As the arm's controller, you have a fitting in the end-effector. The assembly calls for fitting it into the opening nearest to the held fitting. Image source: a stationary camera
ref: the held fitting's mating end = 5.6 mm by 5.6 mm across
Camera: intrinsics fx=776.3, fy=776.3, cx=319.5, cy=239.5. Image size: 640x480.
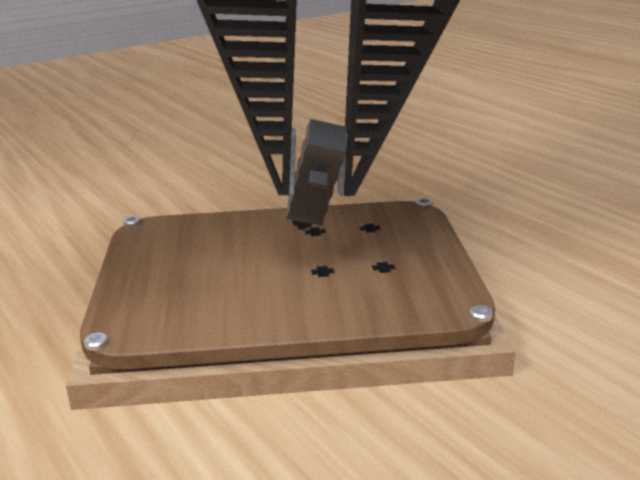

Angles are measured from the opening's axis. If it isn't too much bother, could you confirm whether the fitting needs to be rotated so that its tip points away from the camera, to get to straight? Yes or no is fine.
No

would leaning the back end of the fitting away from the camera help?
yes

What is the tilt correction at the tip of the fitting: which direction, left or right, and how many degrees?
Right, 13.4°

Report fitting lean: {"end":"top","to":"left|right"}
{"end":"top","to":"right"}

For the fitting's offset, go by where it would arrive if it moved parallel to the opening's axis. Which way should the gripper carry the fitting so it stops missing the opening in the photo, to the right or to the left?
It should carry it to the right.

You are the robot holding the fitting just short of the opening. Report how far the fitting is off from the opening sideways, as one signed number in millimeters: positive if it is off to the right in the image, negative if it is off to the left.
-6 mm

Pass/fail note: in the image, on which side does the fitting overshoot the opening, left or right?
Left
